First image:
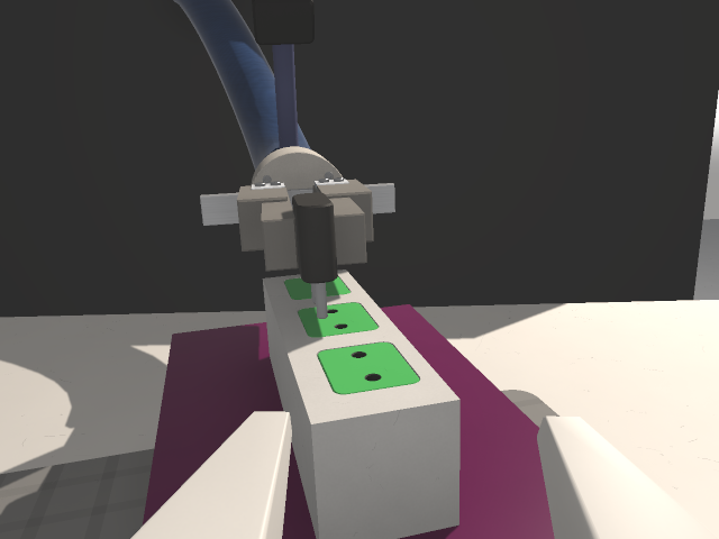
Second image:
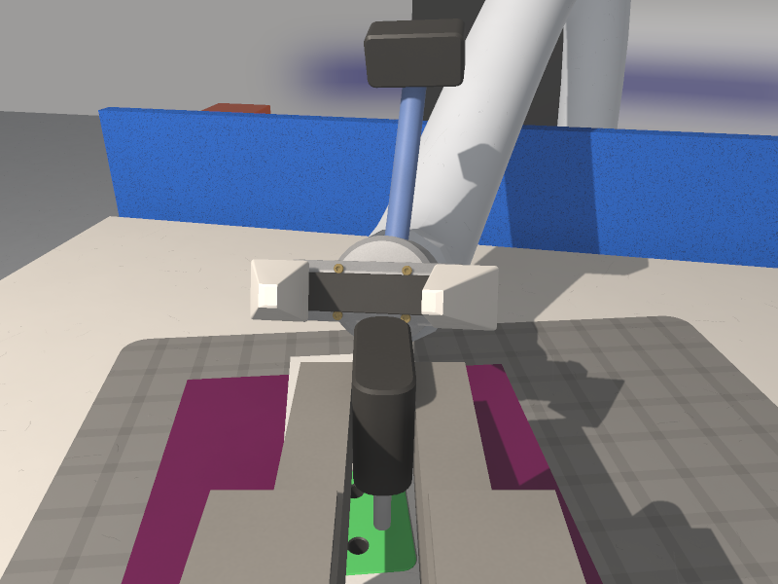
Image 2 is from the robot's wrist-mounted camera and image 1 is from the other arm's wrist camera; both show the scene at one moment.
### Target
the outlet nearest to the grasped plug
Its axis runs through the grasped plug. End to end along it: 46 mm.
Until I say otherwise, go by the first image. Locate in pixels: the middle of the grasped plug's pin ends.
(319,309)

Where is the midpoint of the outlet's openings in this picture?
(336,318)

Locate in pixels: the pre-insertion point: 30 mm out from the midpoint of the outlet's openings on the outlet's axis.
(332,249)

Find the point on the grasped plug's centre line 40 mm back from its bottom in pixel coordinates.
(312,214)

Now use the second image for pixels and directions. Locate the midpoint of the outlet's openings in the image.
(356,517)

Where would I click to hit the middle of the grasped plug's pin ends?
(381,497)

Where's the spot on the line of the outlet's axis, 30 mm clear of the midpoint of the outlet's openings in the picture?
(353,428)

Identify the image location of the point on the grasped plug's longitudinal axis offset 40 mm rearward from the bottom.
(383,372)

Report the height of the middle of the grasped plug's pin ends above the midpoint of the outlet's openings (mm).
5.2 mm

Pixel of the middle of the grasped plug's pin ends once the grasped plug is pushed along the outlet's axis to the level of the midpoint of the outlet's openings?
(381,511)

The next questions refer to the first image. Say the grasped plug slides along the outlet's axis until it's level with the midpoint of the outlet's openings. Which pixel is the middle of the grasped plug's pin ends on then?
(320,321)

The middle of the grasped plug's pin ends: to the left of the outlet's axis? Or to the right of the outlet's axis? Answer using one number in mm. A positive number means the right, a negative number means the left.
-6.6

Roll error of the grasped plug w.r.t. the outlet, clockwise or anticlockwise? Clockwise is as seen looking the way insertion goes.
Clockwise

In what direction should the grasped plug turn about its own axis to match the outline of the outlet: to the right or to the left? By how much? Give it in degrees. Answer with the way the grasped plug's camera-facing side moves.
Right, 4°

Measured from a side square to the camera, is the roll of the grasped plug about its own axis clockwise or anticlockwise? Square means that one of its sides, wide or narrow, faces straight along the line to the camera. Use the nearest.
Anticlockwise

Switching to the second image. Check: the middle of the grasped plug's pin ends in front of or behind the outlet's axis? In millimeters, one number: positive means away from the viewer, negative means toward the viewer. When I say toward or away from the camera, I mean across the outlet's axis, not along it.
1.6

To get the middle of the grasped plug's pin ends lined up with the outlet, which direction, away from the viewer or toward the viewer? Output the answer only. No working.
Toward

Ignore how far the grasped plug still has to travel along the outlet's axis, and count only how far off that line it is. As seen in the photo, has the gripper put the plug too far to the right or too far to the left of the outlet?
It has put it too far to the right.
